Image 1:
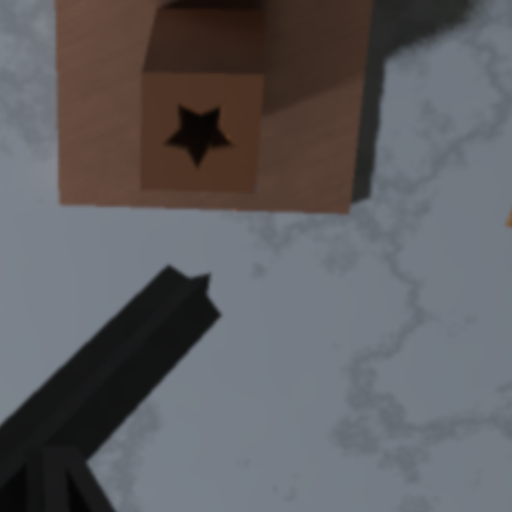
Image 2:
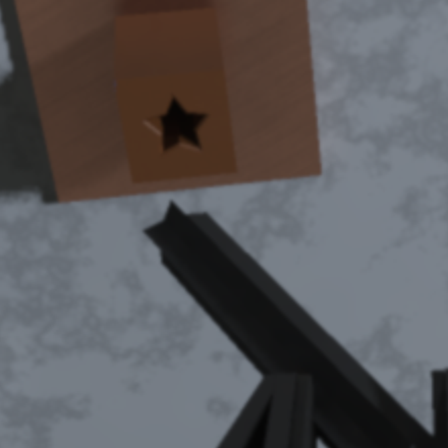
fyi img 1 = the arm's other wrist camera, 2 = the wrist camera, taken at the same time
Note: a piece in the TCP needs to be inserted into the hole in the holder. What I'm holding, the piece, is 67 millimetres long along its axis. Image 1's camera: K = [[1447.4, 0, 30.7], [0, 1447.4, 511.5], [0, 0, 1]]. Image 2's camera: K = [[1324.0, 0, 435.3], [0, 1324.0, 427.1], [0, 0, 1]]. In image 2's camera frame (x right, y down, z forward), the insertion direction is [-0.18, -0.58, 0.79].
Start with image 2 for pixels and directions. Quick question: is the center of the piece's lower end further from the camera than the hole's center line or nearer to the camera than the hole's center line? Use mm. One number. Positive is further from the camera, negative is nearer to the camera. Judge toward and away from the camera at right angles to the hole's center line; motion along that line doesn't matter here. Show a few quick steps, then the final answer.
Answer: Image 2: leading end at (176, 231), hole at (177, 127)
Image 1: leading end at (188, 297), hole at (200, 134)
Let g be the gap along the axis, d the offset away from image 2's camera, and s the offset to the right in image 2
s ≈ -1.2 mm
In image 2 it looks 14.4 mm out along the axis: 0.39 g + 0.92 d + 0.01 s = 14.4
In image 1 it looks 20.8 mm out along the axis: 0.37 g - 0.93 d - 0.01 s = 20.8
Solving: g = 46.3 mm, d = -3.9 mm
Final answer: -3.9
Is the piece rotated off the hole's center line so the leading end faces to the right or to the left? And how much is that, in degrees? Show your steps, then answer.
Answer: Leading end at (176, 231)
50 mm back along its center line: (340, 403)
If it were straight, that would be at (187, 436)
The difference has a component of 155.0 px to the right
At about 8.75 px/mm, that's 155.0 / 8.75 = 17.7 mm
Its tail end leans asin(17.7 / 50) = 21° that way, so its leading end points to the left
Final answer: left, 21°
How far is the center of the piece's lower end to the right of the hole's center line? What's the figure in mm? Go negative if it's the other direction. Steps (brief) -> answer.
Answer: Leading end at (176, 231), hole at (177, 127)
Gap along the axis ≈ 46.2 mm
Pushed straight in, it lands at (169, 105)
Its miss has a component of 6.9 px to the left
Scale that way ≈ 5.93 px/mm
Offset = 6.9 / 5.93 = 1.2 mm
Final answer: -1.2
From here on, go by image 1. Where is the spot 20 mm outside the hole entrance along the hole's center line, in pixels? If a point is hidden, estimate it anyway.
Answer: (193, 186)
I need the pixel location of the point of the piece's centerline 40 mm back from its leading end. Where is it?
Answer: (44, 444)
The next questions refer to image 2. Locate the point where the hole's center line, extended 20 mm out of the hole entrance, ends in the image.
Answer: (180, 177)
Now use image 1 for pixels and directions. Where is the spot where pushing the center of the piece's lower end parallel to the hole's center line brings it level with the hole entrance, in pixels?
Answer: (204, 159)
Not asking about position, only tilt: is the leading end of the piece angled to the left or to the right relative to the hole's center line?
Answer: right
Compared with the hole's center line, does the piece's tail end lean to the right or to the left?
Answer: left
